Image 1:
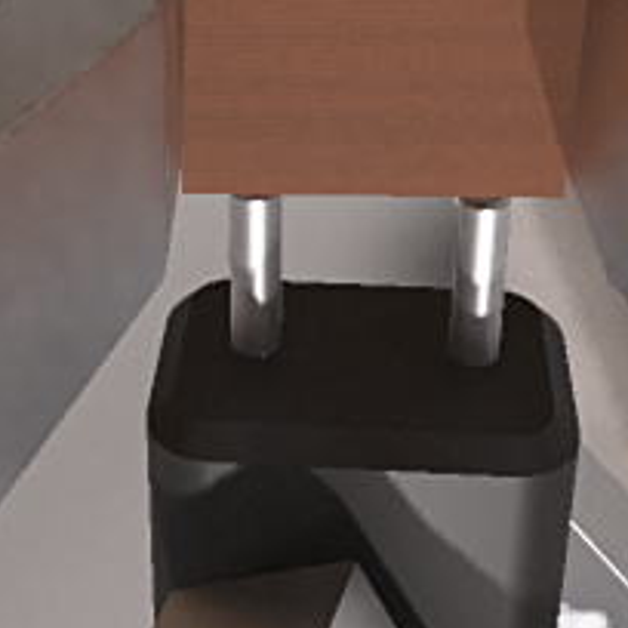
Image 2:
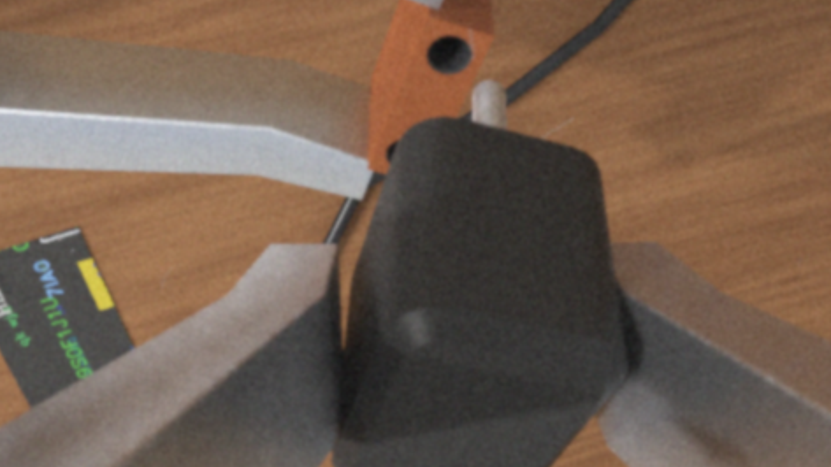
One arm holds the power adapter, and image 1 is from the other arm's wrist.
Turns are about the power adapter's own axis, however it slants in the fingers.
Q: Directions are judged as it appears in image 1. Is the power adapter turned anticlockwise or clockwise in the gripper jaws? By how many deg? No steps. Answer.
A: anticlockwise, 16 deg
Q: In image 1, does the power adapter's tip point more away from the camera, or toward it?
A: toward
